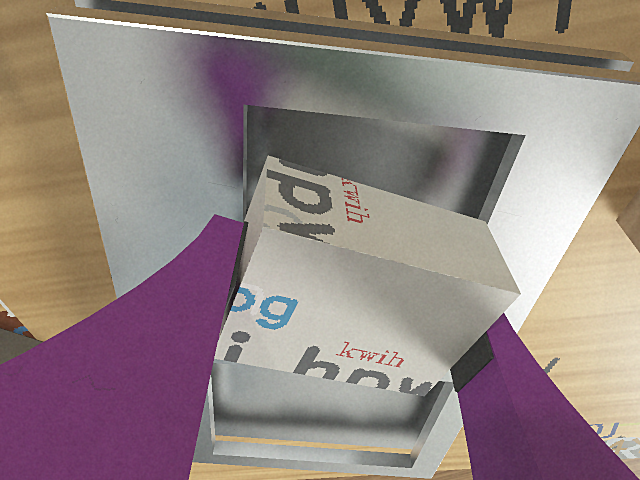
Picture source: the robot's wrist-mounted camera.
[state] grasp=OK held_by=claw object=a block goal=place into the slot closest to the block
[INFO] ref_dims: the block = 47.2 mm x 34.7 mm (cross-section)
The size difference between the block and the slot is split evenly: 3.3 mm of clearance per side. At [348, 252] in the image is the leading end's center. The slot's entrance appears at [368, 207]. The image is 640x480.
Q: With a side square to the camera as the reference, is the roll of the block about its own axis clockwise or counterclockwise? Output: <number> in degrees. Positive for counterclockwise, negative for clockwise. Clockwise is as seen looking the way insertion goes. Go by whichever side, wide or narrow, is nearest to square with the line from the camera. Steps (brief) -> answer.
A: Across its leading end, its midline runs from [242, 225] to [442, 276]
Square to the camera, that would run from [242, 267] to [458, 237]
So it's rolled about 29° clockwise
Answer: -29

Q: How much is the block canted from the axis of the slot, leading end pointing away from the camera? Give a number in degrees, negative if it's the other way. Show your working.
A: Leading end at [348, 252]
20 mm back along its center line: [358, 325]
If it were straight, that would be at [351, 324]
The difference has a component of 1.3 px away from the camera
At about 3.5 px/mm, that's 1.3 / 3.5 = 0.4 mm
Its tail end leans asin(0.4 / 20) = 1° that way, so its leading end points towards the camera
Answer: -1

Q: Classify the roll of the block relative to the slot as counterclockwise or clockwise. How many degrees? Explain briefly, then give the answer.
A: Across its leading end, its midline runs from [242, 225] to [442, 276]
Matched to the slot, that would run from [238, 247] to [453, 257]
So it's rolled about 15° clockwise
Answer: clockwise, 15°

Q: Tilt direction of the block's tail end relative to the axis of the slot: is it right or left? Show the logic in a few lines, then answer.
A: Leading end at [348, 252]
20 mm back along its center line: [358, 325]
If it were straight, that would be at [351, 324]
The difference has a component of 7.0 px right
At about 5.41 px/mm, that's 7.0 / 5.41 = 1.3 mm
Its tail end leans asin(1.3 / 20) = 4° that way, so its leading end points left
Answer: right

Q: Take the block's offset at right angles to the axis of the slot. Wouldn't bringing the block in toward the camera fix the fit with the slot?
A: Yes

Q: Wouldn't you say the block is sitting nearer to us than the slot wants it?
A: No

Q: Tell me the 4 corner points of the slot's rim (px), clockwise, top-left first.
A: [243, 104], [525, 135], [461, 285], [242, 265]

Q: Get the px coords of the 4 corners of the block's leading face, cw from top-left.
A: [267, 155], [485, 221], [407, 323], [222, 281]

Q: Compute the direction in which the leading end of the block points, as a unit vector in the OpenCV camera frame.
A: [-0.05, -0.66, 0.75]

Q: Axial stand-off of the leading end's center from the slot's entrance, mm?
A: 6.0 mm

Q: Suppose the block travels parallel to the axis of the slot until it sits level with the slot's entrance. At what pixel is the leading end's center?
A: [347, 234]

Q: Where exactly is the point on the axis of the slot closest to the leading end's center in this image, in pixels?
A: [369, 225]
